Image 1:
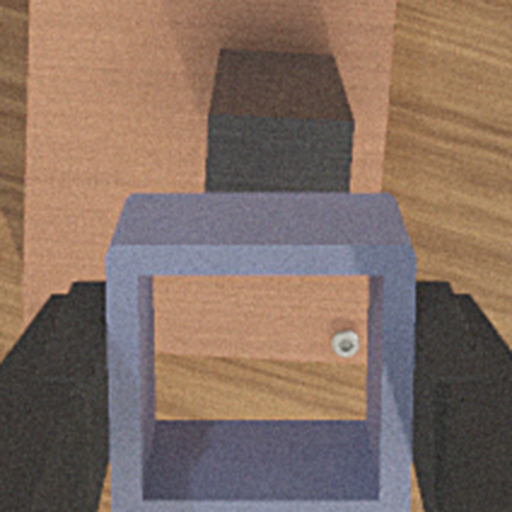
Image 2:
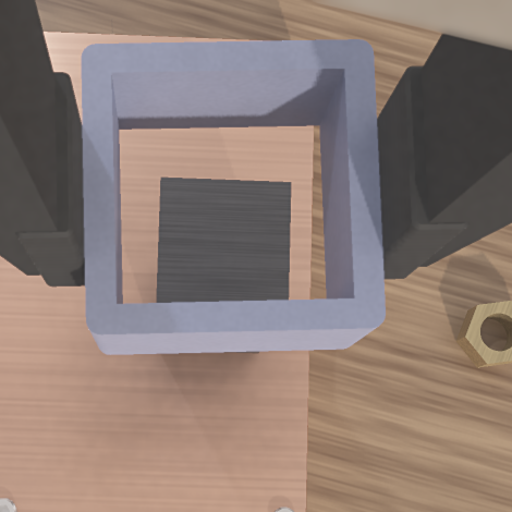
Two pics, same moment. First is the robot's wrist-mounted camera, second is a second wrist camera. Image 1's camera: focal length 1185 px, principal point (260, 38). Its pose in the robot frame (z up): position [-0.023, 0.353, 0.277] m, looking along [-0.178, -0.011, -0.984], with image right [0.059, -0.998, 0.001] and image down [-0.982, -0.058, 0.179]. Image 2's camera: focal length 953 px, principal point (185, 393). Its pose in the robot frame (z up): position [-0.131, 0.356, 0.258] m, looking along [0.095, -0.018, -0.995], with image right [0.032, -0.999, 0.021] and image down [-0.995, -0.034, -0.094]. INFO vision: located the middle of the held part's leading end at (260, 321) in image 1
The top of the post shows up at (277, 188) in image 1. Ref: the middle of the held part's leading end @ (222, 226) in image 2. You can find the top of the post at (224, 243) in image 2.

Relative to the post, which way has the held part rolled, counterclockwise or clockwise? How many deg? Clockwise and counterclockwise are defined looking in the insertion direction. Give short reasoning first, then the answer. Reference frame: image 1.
Across its leading end, its midline runs from (126, 321) to (394, 321)
Matched to the post, that would run from (126, 313) to (394, 328)
So it's rolled about 3° counterclockwise
Final answer: Counterclockwise, 3°
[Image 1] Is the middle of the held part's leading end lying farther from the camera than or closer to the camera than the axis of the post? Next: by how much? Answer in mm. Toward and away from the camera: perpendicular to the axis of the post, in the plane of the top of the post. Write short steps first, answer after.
Image 1: leading end at (260, 321), post at (277, 188)
Image 2: leading end at (222, 226), post at (224, 243)
Let g be the gap along the axis, d the offset away from image 1's camera, and s the offset to the right in image 1
s ≈ -3.0 mm
In image 1 it looks 18.3 mm out along the axis: 0.3 g + 0.95 d + 0.02 s = 18.3
In image 2 it looks 2.5 mm out along the axis: 0.25 g - 0.93 d + 0.28 s = 2.5
Solving: g = 39.2 mm, d = 6.9 mm
Final answer: Farther, 6.9 mm
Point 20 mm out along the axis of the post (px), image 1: (279, 227)
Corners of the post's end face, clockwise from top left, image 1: (208, 113), (355, 121), (344, 261), (200, 253)
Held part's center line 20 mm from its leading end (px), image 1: (260, 388)
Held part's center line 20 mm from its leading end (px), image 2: (231, 185)
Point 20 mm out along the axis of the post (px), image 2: (231, 214)
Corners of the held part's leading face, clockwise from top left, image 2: (92, 104), (344, 100), (354, 349), (97, 355)
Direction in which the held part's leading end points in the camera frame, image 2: [-0.02, 0.09, 1.00]
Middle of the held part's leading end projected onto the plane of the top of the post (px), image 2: (210, 281)
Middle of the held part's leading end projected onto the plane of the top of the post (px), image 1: (260, 228)
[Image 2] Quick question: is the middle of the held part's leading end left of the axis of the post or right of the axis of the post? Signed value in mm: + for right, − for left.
-2.7
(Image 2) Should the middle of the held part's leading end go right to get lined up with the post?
Yes
